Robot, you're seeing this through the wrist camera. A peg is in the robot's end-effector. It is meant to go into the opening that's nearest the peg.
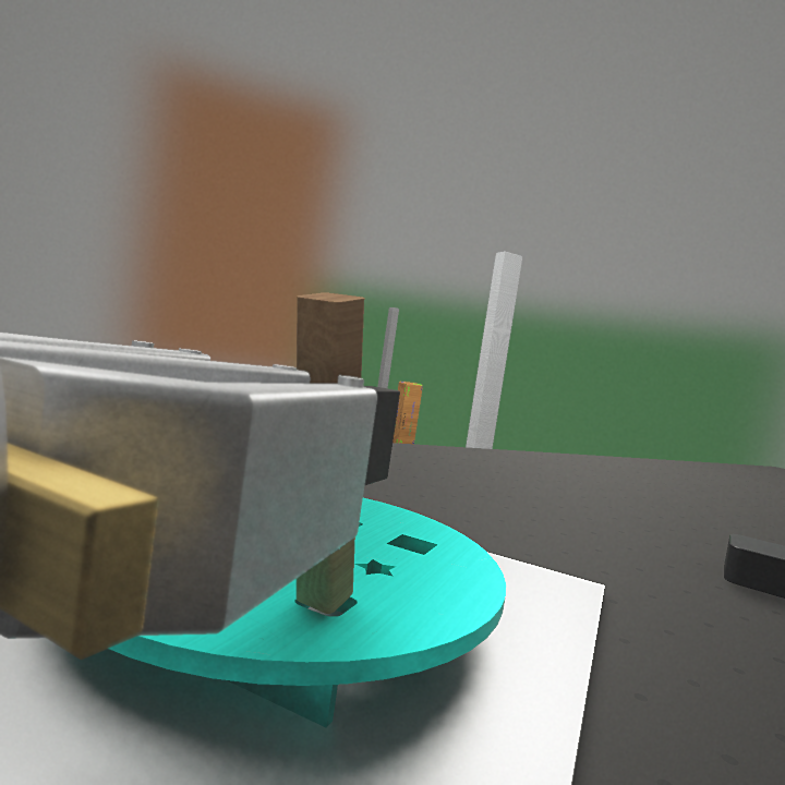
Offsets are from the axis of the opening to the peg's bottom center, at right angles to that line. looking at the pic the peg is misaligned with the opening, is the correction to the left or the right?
to the right

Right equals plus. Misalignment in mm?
-1 mm

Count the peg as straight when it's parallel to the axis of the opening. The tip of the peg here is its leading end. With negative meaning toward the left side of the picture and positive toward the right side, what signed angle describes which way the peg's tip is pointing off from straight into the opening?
+6°

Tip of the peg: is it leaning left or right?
Right.

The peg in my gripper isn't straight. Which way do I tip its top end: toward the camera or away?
Away from the camera.

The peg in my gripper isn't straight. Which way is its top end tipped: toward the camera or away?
Toward the camera.
